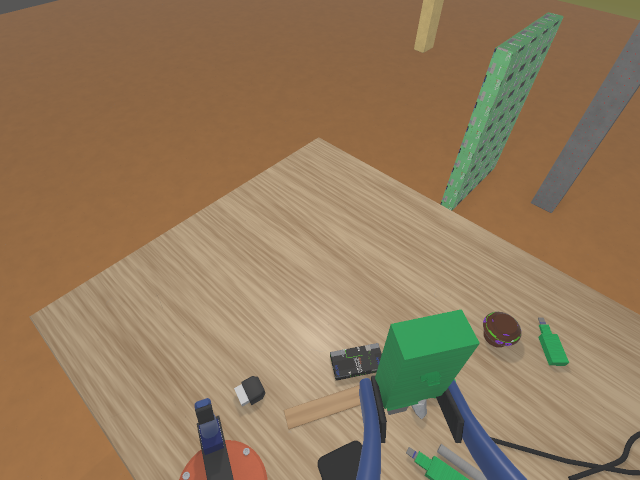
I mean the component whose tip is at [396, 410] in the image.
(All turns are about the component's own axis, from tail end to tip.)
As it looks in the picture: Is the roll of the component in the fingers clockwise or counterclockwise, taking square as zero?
counterclockwise

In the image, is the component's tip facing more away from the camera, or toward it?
away

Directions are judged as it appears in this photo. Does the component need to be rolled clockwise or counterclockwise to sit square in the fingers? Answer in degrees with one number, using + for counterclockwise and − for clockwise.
-13
